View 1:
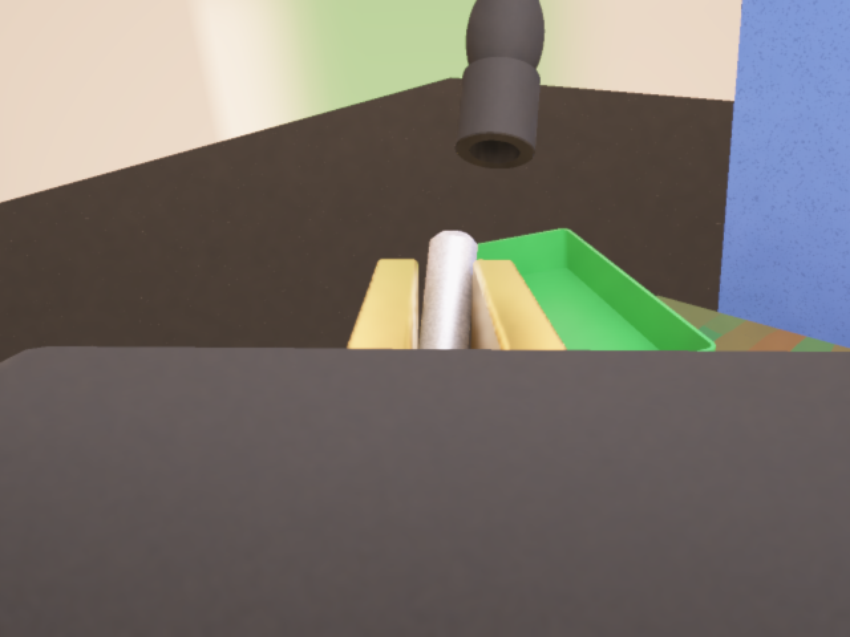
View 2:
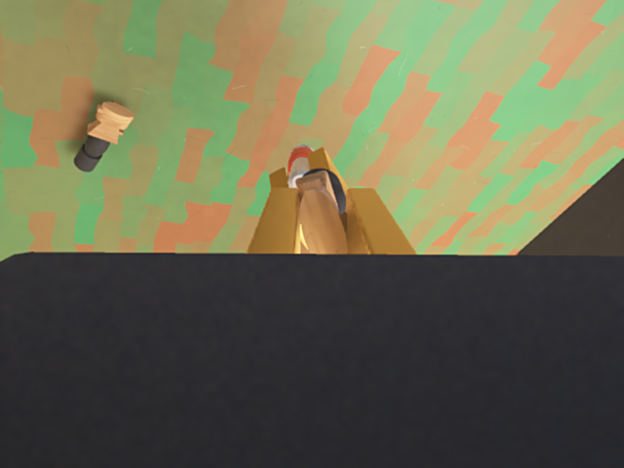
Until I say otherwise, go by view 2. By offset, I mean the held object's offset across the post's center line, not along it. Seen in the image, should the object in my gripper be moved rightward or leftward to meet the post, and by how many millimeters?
Leftward, 7.9 mm

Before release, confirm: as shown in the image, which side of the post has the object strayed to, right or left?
Right

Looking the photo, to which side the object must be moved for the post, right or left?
Left
